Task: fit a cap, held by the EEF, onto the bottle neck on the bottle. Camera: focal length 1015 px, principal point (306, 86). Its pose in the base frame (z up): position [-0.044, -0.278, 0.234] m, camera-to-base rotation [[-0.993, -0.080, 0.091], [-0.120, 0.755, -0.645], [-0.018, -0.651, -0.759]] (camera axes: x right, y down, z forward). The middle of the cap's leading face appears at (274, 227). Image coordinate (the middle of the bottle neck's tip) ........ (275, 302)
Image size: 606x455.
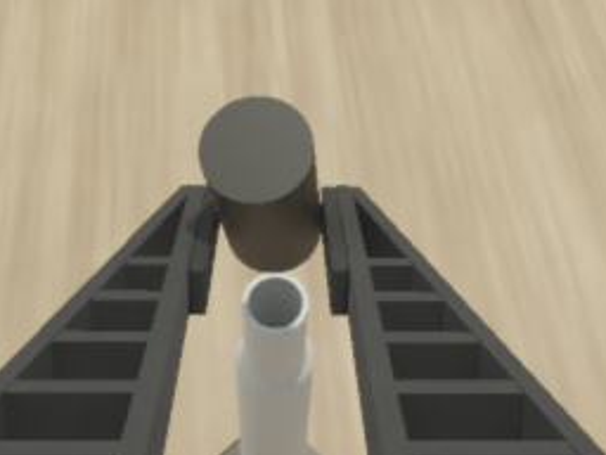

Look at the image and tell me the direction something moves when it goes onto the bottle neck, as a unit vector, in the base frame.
[0.05, -0.05, -1.00]
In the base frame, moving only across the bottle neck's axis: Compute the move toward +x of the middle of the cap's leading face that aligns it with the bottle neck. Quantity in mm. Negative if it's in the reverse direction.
-0.8
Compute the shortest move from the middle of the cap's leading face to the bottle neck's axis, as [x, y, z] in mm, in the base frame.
[-0.8, 3.3, -0.2]
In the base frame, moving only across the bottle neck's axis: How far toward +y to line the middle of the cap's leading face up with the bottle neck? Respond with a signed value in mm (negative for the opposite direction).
3.3
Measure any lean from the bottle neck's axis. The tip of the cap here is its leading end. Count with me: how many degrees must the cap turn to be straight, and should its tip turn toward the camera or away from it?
11 degrees, toward the camera.
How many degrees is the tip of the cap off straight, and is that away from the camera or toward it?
11°, away from the camera
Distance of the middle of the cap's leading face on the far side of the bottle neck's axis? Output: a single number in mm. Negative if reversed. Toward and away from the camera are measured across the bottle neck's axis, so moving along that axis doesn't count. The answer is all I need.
3.4
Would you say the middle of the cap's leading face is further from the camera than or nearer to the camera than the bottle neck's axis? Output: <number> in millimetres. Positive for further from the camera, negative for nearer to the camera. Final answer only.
3.4
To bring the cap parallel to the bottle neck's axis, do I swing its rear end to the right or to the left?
right
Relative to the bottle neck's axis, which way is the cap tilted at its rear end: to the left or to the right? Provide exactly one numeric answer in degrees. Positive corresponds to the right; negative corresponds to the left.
-4
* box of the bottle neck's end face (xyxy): [241, 271, 309, 334]
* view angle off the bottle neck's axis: 26°
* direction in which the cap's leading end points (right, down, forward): [0.05, 0.45, 0.89]
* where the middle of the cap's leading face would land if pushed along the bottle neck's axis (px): (273, 283)
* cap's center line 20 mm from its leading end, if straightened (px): (274, 154)
